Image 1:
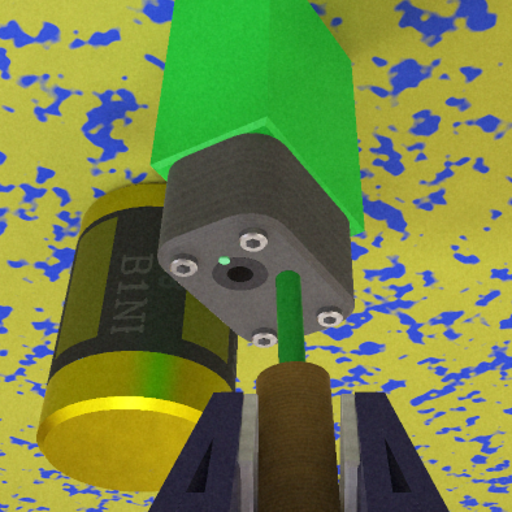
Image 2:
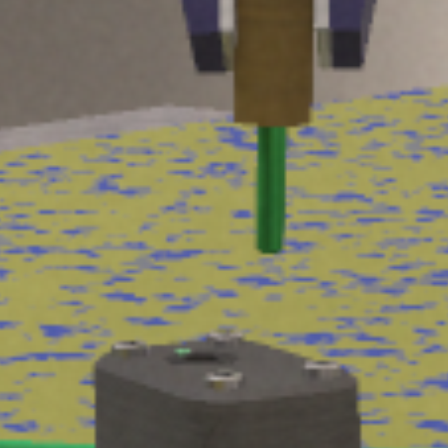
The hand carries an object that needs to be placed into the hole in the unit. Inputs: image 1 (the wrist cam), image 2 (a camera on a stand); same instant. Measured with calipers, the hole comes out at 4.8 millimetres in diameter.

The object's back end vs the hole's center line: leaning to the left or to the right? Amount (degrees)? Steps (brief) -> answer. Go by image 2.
Tip at [269, 252]
30 mm back along its center line: [274, 33]
If it were straight, that would be at [265, 33]
The difference has a component of 9.0 px to the right
At about 7.37 px/mm, that's 9.0 / 7.37 = 1.2 mm
Its back end leans asin(1.2 / 30) = 2° that way, so its tip points to the left
Answer: 2 degrees right

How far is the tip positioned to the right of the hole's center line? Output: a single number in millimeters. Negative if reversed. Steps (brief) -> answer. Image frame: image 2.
Tip at [269, 252], hole at [201, 358]
Gap along the axis ≈ 11.7 mm
Pushed straight in, it lands at [270, 336]
Its miss has a component of 70.0 px to the right
Scale that way ≈ 7.39 px/mm
Offset = 70.0 / 7.39 = 9.5 mm
Answer: 9.5

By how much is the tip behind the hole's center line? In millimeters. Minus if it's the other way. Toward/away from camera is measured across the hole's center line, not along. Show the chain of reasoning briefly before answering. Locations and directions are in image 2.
Image 2: tip at [269, 252], hole at [201, 358]
Image 1: tip at [287, 275], hole at [240, 274]
Let g be the gap along the axis, d the offset away from image 2's camera, and s the offset to the right in image 2
s ≈ 9.5 mm
In image 2 it looks 14.4 mm out along the axis: 0.98 g + 0.18 d = 14.4
In image 1 it looks 0.0 mm out along the axis: 0.82 g - 0.57 d - 0.06 s = 0.0
Solving: g = 11.8 mm, d = 15.9 mm
Answer: 15.9

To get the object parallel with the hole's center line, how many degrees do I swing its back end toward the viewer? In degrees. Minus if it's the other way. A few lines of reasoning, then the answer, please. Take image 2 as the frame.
If it were straight, the object would be seen about 81° from end-on
It's seen about 81° from end-on
Its back end leans 81 - 81 = 0°
Answer: 0

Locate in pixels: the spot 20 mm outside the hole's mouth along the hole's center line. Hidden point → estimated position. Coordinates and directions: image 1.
[235, 377]

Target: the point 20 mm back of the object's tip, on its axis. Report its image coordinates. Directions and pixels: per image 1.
[293, 394]

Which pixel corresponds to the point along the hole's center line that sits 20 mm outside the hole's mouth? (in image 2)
[198, 210]

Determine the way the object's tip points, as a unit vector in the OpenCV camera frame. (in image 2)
[-0.03, 0.99, 0.16]

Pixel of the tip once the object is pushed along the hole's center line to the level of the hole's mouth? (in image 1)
[287, 216]

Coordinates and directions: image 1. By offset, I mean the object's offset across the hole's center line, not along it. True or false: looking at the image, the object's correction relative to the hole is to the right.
False
